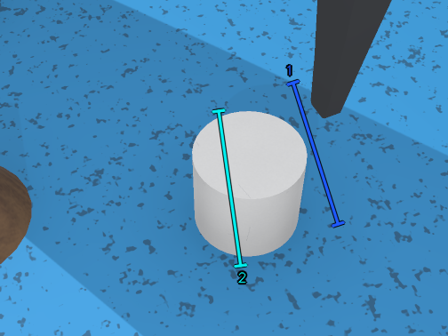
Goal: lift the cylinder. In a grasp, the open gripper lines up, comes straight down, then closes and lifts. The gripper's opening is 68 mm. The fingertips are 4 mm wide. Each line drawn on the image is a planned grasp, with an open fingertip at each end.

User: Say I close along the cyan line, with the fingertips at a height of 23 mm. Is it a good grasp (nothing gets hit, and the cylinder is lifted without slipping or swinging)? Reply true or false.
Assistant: true
